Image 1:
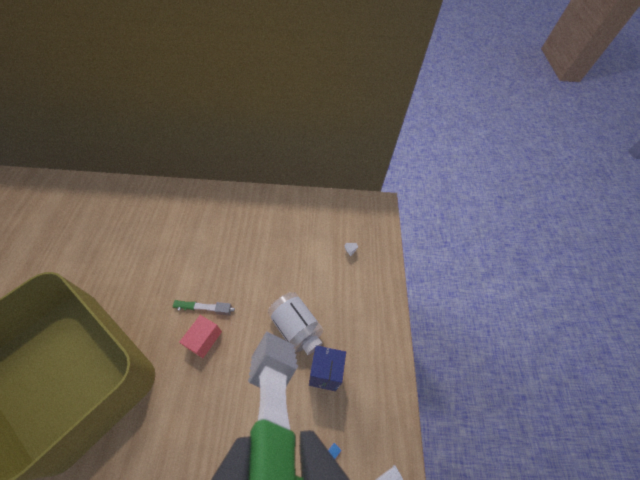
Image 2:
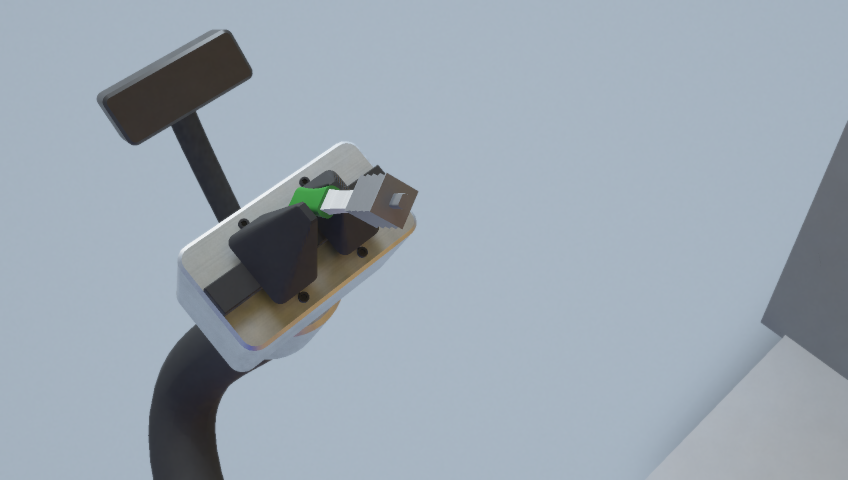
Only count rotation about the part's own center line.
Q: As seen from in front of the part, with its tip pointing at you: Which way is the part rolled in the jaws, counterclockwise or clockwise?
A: counterclockwise

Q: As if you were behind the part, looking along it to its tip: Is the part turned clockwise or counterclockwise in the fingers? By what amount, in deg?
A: clockwise, 31 degrees

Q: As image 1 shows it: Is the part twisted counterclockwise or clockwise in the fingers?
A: clockwise
